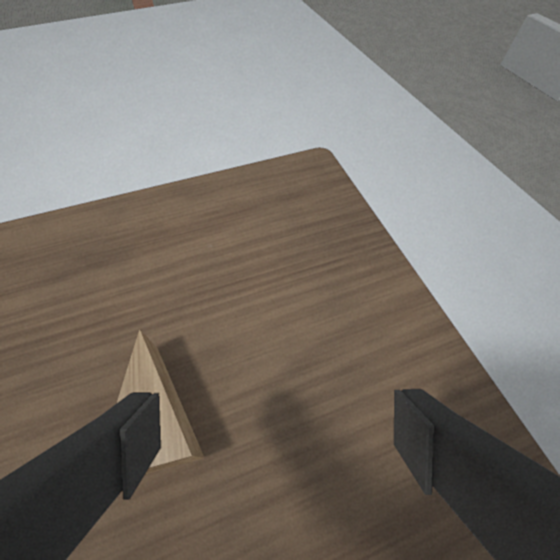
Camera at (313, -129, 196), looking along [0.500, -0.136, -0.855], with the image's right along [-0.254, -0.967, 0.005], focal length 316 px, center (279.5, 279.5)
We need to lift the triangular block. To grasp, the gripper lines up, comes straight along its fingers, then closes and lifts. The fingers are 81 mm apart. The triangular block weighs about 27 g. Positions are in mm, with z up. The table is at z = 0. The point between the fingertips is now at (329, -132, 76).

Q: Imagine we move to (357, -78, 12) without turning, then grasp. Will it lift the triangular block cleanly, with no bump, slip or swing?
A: Yes

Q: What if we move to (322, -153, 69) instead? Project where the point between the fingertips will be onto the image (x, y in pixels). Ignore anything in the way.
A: (336, 423)

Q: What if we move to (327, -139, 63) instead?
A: (294, 422)

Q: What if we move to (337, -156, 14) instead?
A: (316, 406)

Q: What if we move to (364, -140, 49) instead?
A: (275, 345)

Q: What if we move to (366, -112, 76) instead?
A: (205, 334)

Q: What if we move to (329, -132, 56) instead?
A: (277, 425)

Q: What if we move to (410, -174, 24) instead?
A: (309, 277)
